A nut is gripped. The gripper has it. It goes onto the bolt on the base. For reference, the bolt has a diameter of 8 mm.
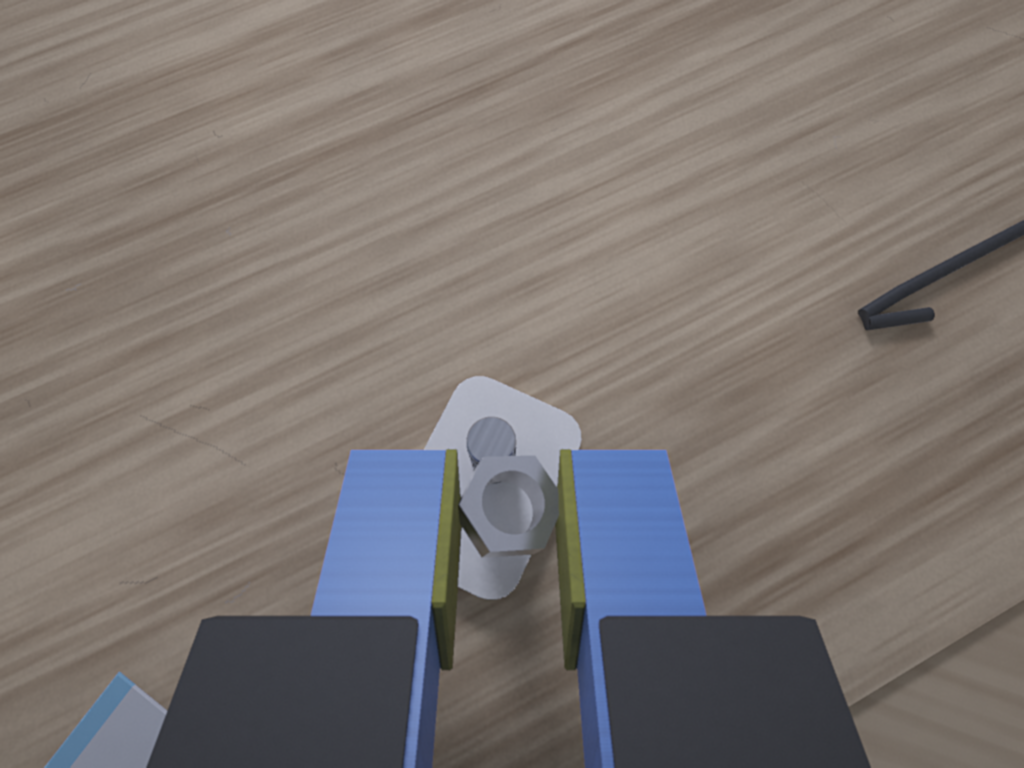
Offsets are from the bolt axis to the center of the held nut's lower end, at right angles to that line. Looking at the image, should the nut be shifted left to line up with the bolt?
Yes
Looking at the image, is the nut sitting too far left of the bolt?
No
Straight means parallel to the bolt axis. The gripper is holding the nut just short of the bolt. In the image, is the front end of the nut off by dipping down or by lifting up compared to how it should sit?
down
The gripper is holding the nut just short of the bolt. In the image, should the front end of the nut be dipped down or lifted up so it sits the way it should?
up
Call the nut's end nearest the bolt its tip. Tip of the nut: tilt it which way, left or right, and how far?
12° to the right
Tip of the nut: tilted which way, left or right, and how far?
12° to the left
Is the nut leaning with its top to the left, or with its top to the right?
Top to the right
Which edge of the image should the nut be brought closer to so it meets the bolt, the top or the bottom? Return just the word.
top
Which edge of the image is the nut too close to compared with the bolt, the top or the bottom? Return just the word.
bottom
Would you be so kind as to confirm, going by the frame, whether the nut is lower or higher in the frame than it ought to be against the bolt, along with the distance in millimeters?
Lower, 11.1 mm
